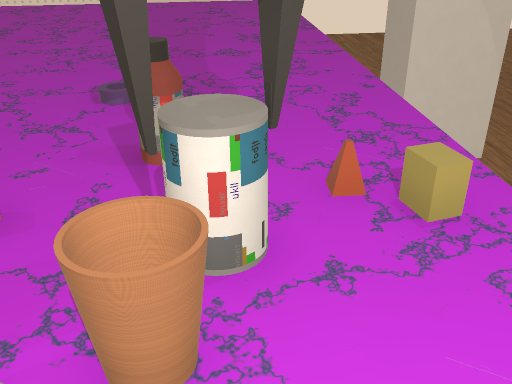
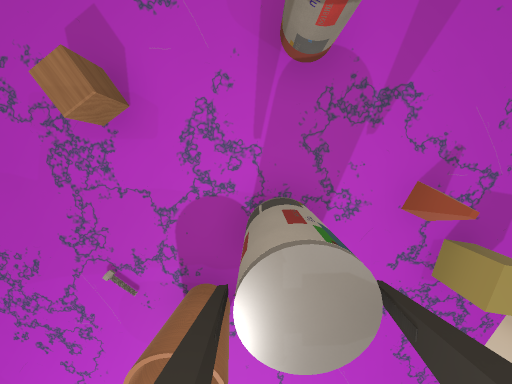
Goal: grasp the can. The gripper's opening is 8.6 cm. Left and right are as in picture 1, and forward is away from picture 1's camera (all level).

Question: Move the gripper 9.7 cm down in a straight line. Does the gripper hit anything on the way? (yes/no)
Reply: yes
